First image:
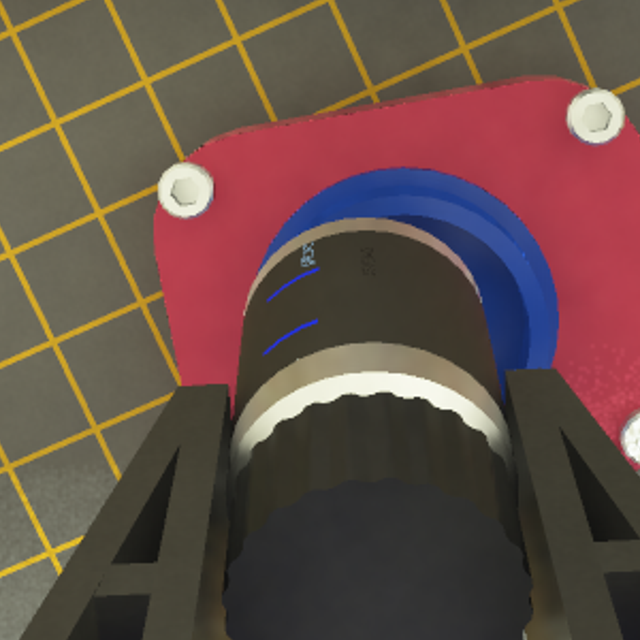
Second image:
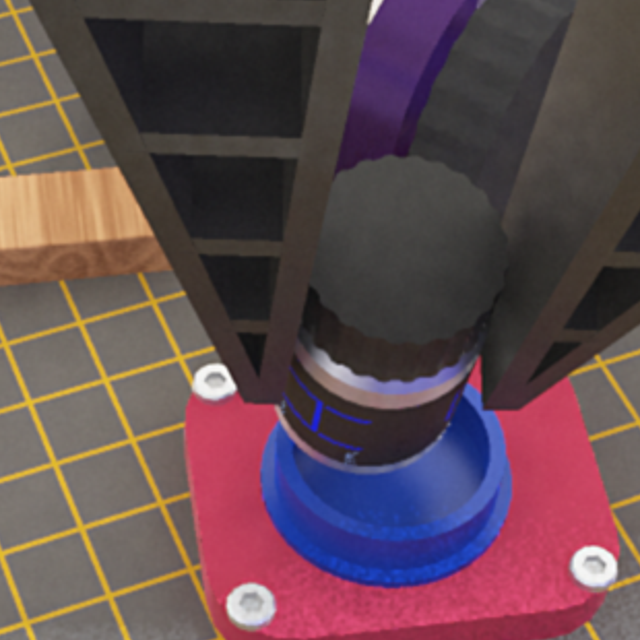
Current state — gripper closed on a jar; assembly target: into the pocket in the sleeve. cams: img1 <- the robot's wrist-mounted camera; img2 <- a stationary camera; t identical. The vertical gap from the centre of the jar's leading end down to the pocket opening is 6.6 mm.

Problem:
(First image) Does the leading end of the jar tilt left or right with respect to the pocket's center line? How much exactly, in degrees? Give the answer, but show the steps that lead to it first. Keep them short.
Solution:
Leading end at (363, 316)
30 mm back along its center line: (371, 482)
If it were straight, that would be at (358, 397)
The difference has a component of 13.3 px right
At about 11.17 px/mm, that's 13.3 / 11.17 = 1.2 mm
Its rear end leans asin(1.2 / 30) = 2° that way, so its leading end points left
Final answer: Left, 2°
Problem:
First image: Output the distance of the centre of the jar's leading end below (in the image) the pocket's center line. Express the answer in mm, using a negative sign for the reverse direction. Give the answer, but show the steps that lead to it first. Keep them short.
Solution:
Leading end at (363, 316), pocket at (404, 338)
Gap along the axis ≈ 6.6 mm
Pushed straight in, it lands at (364, 302)
Its miss has a component of 34.9 px up in the image
Scale that way ≈ 8.52 px/mm
Offset = 34.9 / 8.52 = 4.1 mm
Final answer: -4.1
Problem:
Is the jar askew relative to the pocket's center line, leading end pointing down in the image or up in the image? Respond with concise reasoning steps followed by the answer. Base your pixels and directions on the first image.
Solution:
Leading end at (363, 316)
30 mm back along its center line: (371, 482)
If it were straight, that would be at (358, 397)
The difference has a component of 89.5 px down in the image
At about 10.81 px/mm, that's 89.5 / 10.81 = 8.3 mm
Its rear end leans asin(8.3 / 30) = 16° that way, so its leading end points up in the image
Final answer: Up
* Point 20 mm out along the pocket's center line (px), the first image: (407, 388)
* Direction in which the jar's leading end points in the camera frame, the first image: [-0.01, -0.39, 0.92]
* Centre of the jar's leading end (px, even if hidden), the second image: (362, 391)
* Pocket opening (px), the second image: (391, 443)
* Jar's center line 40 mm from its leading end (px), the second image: (398, 270)
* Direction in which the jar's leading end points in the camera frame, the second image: [-0.06, 0.33, 0.94]
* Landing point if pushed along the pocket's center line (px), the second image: (359, 419)
